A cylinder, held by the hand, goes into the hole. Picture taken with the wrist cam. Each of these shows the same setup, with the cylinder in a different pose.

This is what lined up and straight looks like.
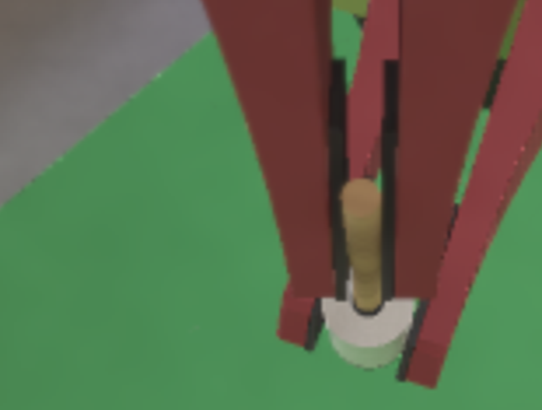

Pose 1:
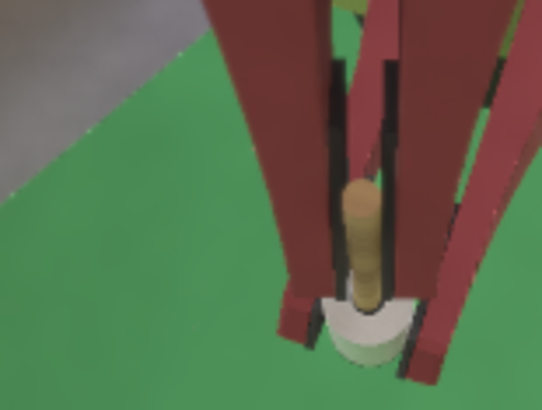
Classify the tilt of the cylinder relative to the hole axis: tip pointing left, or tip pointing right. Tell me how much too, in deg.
0.1° left

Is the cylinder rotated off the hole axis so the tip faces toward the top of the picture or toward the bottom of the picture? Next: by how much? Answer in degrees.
0.1° up

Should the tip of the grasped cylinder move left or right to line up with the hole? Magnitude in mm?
0 mm
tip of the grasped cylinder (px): [367, 296]
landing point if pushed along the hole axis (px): [367, 299]
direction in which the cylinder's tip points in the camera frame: [0.01, 0.28, 0.96]

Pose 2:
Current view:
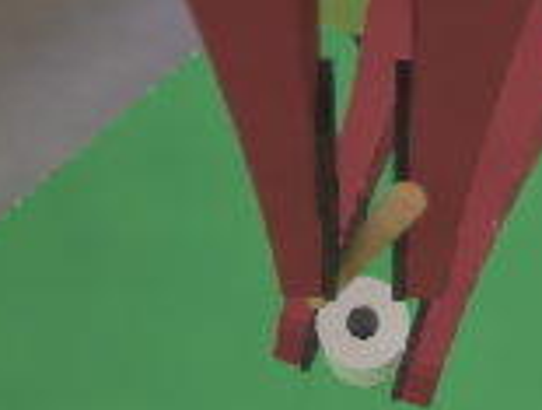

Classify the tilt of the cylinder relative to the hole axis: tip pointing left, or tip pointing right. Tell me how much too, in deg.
11.2° left

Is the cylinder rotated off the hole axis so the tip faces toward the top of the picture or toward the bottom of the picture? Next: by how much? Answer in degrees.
0.4° up

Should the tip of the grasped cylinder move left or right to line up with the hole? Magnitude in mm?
7 mm right
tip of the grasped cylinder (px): [318, 295]
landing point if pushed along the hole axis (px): [320, 302]
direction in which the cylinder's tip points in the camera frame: [-0.18, 0.27, 0.95]

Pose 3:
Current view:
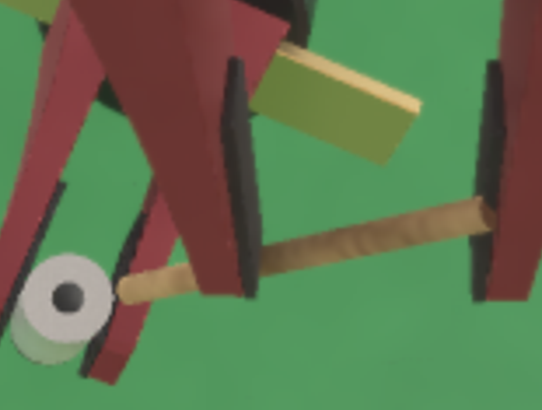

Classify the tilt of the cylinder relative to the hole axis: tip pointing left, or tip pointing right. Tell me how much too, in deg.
30.9° left

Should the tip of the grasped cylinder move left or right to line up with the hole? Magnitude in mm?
6 mm left
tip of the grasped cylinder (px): [128, 290]
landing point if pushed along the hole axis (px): [103, 319]
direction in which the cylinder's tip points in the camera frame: [-0.76, 0.21, 0.61]
